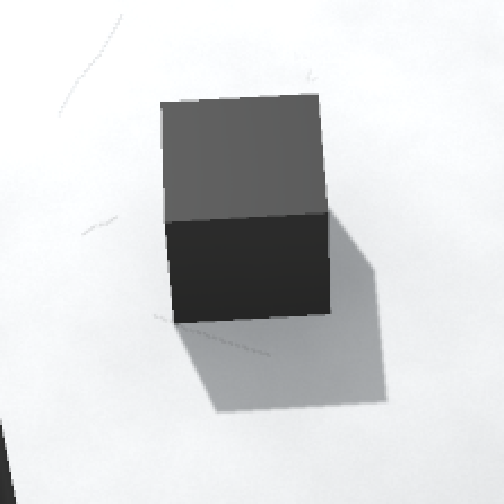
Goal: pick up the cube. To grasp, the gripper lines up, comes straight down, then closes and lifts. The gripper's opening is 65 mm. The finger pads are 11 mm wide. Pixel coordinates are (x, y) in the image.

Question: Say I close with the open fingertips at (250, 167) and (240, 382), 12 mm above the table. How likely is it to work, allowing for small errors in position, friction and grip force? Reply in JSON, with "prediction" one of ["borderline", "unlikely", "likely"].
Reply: {"prediction": "borderline"}
